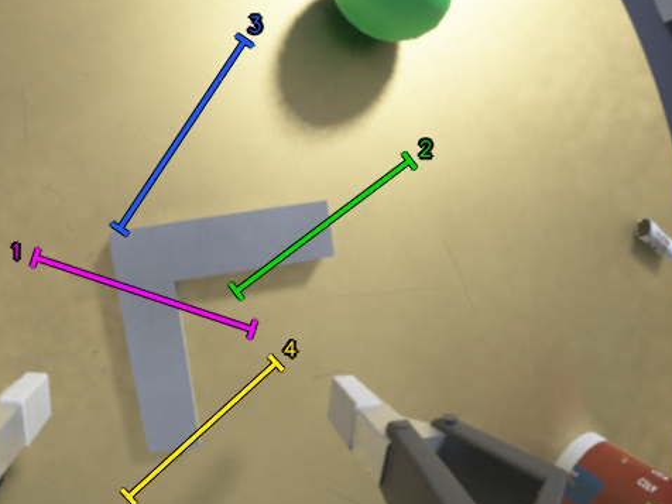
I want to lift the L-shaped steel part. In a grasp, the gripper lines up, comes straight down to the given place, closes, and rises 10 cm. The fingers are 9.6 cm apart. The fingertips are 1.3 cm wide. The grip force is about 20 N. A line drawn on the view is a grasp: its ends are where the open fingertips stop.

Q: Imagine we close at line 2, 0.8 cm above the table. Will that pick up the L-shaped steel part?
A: No.
